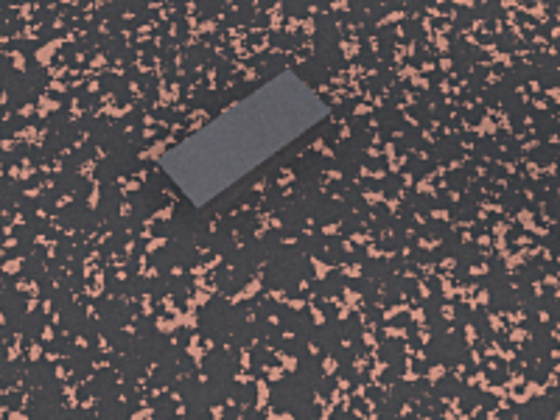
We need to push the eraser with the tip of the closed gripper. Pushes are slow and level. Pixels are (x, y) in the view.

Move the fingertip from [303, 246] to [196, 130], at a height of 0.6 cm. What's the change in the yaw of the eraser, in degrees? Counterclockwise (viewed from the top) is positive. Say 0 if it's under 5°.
-57
